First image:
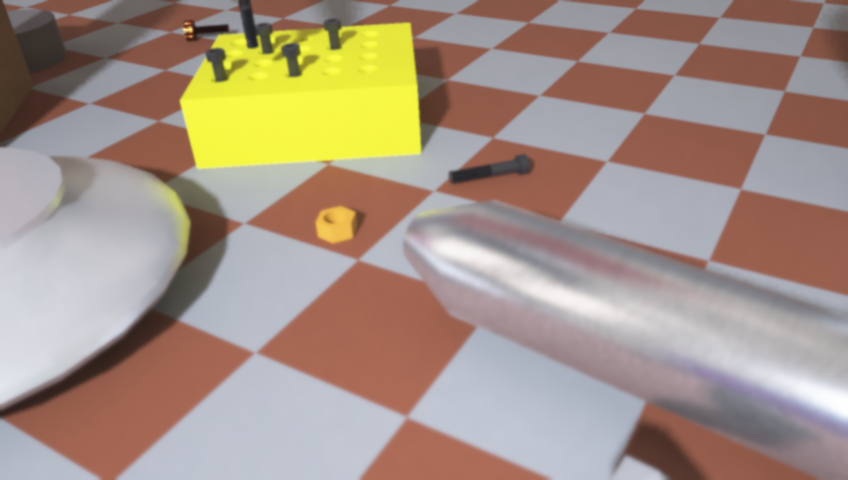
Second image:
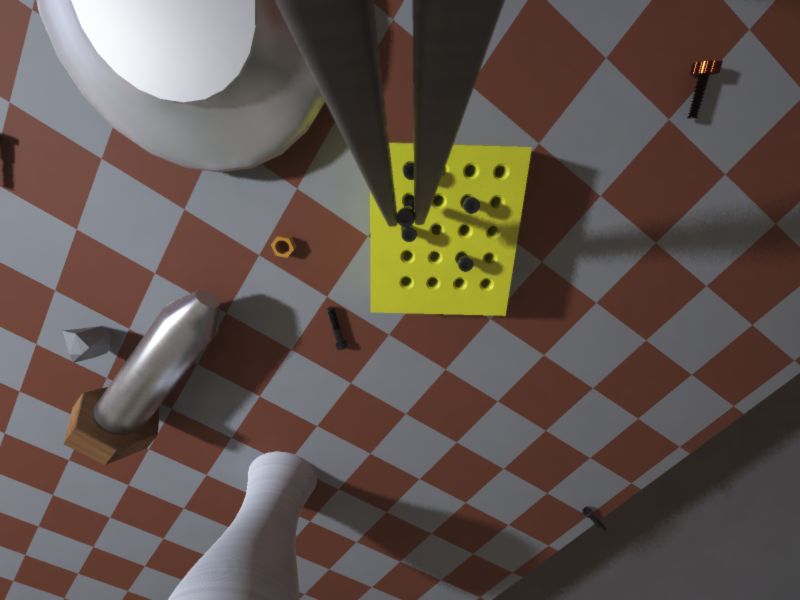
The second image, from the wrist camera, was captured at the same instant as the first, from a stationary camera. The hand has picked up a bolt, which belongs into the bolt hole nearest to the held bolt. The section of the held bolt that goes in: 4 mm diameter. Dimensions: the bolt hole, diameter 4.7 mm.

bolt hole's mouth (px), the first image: (257, 76)
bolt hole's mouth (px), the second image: (409, 200)

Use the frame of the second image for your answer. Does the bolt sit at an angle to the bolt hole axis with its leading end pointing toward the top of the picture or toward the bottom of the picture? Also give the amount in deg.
up, 1°

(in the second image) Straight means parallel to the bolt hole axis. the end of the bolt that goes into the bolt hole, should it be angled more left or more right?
left
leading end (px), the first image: (253, 46)

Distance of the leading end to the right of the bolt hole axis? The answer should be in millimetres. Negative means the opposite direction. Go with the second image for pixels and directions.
-0.1
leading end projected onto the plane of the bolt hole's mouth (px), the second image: (409, 201)
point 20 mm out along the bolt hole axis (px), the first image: (246, 14)
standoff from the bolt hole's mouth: 9.8 mm
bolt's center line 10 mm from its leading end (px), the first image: (247, 16)
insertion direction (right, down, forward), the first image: [0.05, 0.83, 0.56]
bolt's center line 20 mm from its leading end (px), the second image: (406, 215)
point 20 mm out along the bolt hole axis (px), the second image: (410, 209)
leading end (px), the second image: (410, 205)

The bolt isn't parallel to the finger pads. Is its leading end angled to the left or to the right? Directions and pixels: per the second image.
right
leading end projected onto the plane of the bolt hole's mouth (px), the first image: (258, 76)

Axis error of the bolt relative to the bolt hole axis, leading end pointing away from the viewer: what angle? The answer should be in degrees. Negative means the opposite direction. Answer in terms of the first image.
5

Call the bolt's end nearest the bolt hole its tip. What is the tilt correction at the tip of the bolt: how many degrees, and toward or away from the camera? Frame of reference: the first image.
5° toward the camera
